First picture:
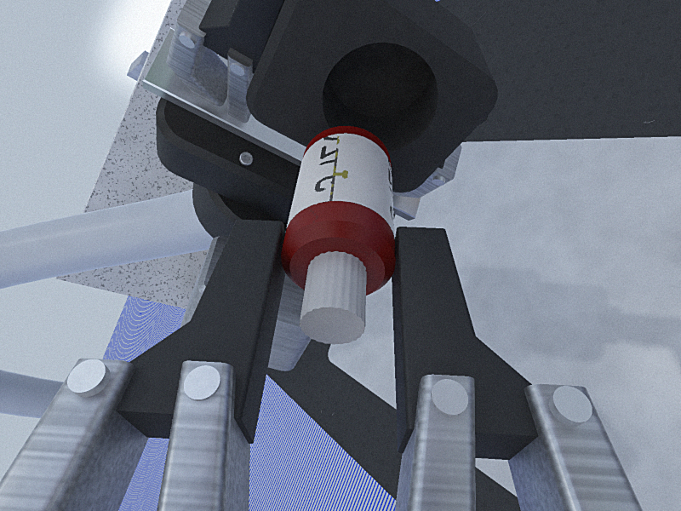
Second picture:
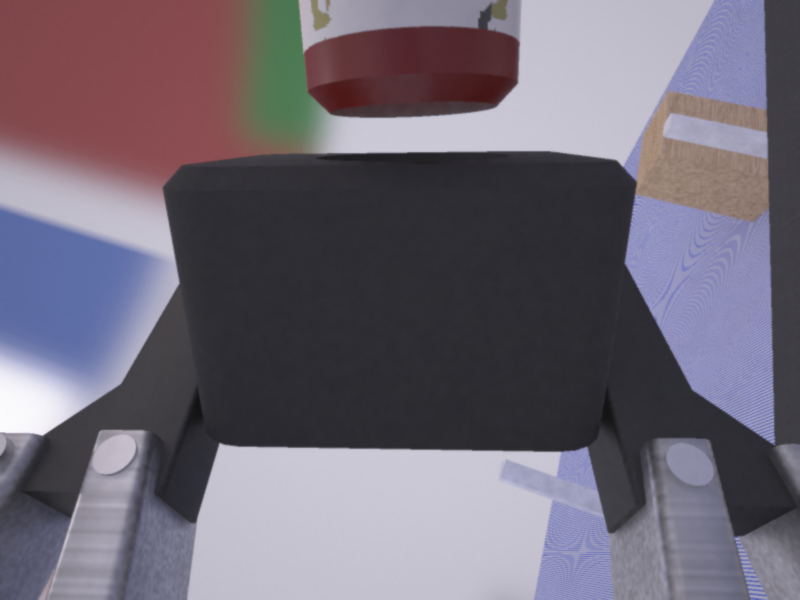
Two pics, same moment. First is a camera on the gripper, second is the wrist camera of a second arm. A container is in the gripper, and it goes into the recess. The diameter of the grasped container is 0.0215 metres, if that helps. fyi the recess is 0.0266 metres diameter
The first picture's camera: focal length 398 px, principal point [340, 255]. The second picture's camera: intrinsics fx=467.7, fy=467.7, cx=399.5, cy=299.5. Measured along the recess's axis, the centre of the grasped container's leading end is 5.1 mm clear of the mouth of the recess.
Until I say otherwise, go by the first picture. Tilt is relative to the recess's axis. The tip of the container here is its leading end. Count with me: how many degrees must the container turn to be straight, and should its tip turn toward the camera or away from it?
2.6 degrees, toward the camera.
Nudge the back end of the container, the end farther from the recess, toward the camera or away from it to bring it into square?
Away from it
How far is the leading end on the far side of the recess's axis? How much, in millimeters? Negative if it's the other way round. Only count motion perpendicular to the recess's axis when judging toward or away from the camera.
12.7
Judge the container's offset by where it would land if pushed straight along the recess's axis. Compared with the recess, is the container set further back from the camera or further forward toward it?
Further back
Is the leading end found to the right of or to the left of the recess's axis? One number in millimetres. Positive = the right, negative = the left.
-7.2
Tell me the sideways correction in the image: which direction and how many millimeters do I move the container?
Right, 7.2 mm
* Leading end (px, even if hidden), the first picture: [346, 162]
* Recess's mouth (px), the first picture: [379, 103]
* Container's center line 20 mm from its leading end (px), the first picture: [342, 214]
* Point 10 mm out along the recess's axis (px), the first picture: [379, 126]
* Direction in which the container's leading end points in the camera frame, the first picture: [0.06, -0.72, 0.69]
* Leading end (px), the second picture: [412, 111]
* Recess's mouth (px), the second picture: [412, 156]
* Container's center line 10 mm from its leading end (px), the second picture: [409, 2]
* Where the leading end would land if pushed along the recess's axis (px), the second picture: [412, 161]
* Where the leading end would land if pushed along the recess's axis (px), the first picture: [347, 150]
